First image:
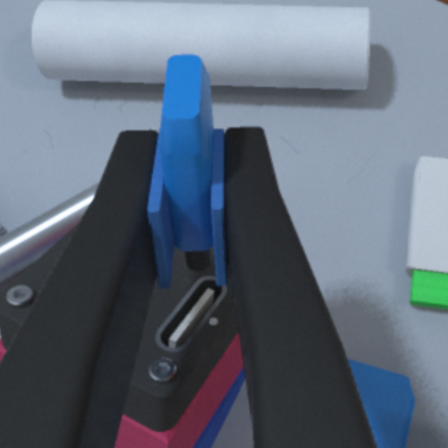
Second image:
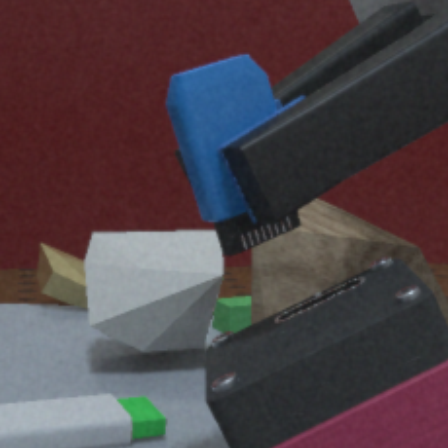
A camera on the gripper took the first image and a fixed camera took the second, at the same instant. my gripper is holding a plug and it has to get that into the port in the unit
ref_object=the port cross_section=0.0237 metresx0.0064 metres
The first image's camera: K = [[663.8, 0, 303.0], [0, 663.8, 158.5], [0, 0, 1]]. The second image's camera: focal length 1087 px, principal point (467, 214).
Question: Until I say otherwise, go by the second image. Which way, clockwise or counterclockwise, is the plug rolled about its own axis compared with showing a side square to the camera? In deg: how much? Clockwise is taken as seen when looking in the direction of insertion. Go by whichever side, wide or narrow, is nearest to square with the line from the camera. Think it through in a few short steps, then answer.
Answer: Across its tip, its midline runs from (225, 256) to (298, 224)
Square to the camera, that would run from (219, 253) to (306, 227)
So it's rolled about 30° counterclockwise
Answer: counterclockwise, 30 degrees
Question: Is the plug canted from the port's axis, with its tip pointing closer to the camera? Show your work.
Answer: If it were straight, the plug would be seen about 81° from end-on
It's seen about 77° from end-on
Its tail end leans 81 - 77 = 4° closer to the camera, so its tip points farther from the camera
Answer: no
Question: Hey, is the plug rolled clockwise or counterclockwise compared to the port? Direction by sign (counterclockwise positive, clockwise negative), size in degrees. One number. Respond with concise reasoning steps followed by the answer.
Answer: Across its tip, its midline runs from (225, 256) to (298, 224)
Matched to the port, that would run from (219, 253) to (306, 227)
So it's rolled about 29° counterclockwise
Answer: 29
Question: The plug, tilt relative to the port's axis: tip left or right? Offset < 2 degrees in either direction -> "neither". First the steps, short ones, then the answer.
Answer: Tip at (263, 240)
30 mm back along its center line: (228, 126)
If it were straight, that would be at (211, 131)
The difference has a component of 18.1 px right
At about 4.11 px/mm, that's 18.1 / 4.11 = 4.4 mm
Its tail end leans asin(4.4 / 30) = 8° that way, so its tip points left
Answer: left
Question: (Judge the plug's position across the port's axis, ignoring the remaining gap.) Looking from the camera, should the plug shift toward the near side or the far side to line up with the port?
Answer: Far side
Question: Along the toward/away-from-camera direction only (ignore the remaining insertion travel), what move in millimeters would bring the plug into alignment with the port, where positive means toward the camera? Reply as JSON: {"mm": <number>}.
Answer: {"mm": -3.3}
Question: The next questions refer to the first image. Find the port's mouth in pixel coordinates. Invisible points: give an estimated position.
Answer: (192, 311)
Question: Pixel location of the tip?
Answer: (199, 232)
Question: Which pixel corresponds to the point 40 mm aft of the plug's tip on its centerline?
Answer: (185, 106)
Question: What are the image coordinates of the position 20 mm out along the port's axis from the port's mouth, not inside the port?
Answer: (197, 258)
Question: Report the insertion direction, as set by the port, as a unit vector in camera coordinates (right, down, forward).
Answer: [-0.16, 0.77, 0.62]
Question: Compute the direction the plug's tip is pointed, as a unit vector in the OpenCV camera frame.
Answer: [-0.04, 0.71, 0.71]
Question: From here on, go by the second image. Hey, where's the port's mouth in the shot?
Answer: (320, 299)
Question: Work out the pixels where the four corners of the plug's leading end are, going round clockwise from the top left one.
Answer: (219, 256), (292, 224), (305, 224), (231, 257)
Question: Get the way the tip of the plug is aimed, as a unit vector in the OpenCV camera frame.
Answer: [0.24, 0.94, 0.25]
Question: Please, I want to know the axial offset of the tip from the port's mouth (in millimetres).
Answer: 21.1 mm
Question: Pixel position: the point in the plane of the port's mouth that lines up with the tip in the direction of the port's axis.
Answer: (298, 313)
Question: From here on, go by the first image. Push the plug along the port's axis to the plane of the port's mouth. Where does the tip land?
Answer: (194, 289)
